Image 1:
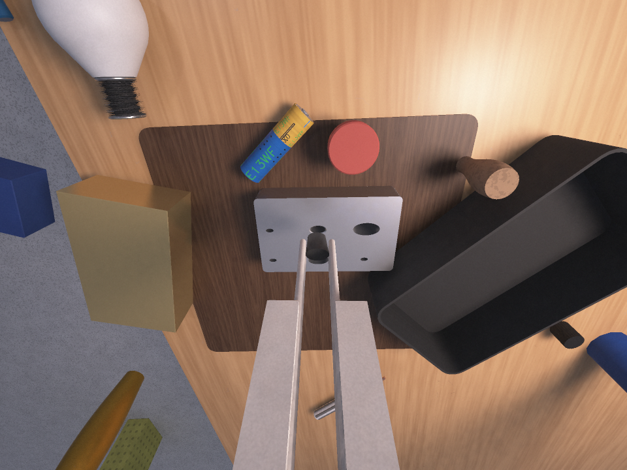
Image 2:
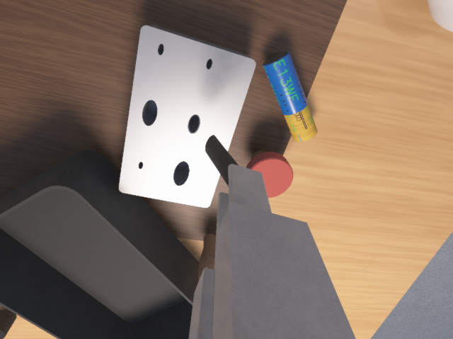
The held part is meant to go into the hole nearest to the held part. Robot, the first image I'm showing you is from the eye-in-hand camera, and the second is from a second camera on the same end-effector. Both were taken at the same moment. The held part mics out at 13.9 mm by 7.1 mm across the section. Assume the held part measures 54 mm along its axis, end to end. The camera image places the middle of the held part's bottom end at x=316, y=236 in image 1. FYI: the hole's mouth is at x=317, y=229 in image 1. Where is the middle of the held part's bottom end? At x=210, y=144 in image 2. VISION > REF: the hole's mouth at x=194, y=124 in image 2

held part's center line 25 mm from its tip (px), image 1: x=316, y=243
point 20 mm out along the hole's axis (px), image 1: x=317, y=240
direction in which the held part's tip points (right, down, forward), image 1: [0.00, -0.18, 0.98]
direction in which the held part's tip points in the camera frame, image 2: [-0.38, -0.54, 0.75]
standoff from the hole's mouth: 33.0 mm
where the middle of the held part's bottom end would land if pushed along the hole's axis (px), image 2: x=208, y=126
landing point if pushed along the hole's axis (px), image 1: x=316, y=218
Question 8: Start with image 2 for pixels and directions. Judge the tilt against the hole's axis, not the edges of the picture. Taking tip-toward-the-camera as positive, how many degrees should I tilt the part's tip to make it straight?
-6 degrees
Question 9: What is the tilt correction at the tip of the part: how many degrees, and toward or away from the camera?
6° away from the camera
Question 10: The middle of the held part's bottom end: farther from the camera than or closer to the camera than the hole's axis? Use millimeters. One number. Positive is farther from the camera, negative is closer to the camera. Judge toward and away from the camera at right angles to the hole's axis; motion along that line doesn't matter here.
2.3
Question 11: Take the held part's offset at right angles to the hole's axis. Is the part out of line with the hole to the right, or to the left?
right
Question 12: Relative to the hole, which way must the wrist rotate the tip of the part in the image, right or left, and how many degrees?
Right, 17 degrees
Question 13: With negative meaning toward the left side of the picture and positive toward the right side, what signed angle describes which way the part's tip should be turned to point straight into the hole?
+17°
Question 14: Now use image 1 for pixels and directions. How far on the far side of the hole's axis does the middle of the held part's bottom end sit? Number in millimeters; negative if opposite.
-11.1
